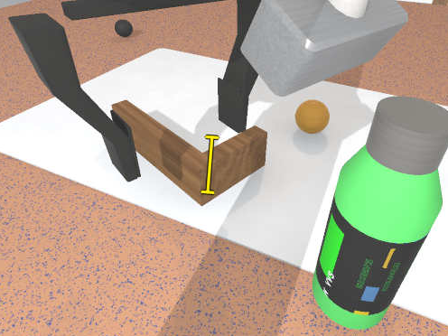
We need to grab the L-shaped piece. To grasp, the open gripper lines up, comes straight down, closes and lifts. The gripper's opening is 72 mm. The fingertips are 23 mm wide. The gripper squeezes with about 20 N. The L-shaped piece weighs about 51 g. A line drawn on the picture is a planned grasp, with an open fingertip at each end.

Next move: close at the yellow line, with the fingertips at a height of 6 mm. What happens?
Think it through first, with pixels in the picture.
Open fingertips: (212, 137) and (207, 192)
Way in: a finger hits the L-shaped piece at (213, 163).
Answer: A finger hits the L-shaped piece on the way in.
